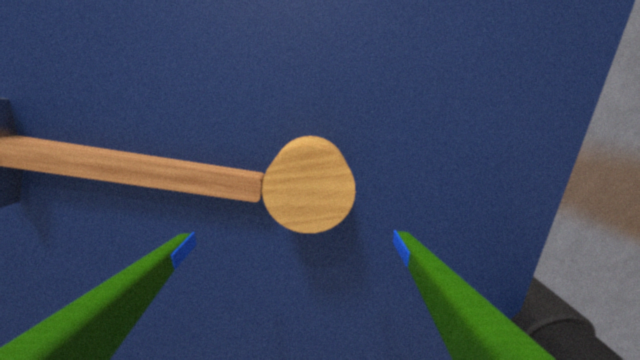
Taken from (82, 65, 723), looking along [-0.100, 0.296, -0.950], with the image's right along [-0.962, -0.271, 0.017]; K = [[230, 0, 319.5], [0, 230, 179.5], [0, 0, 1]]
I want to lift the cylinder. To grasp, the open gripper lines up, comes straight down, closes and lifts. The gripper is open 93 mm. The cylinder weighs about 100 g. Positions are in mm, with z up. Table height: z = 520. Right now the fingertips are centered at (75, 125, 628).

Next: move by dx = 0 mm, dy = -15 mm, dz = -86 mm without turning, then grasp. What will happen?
It's held firmly, and lifts cleanly.
